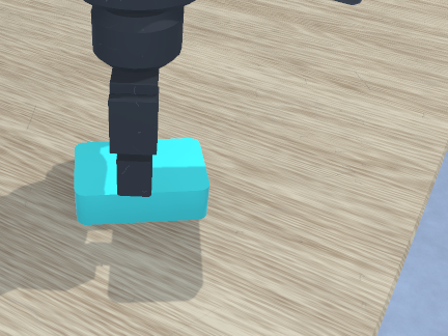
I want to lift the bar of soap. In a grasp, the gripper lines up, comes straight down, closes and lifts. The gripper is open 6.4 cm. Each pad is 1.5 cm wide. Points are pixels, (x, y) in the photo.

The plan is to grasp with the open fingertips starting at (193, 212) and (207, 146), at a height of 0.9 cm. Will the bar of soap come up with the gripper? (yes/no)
no
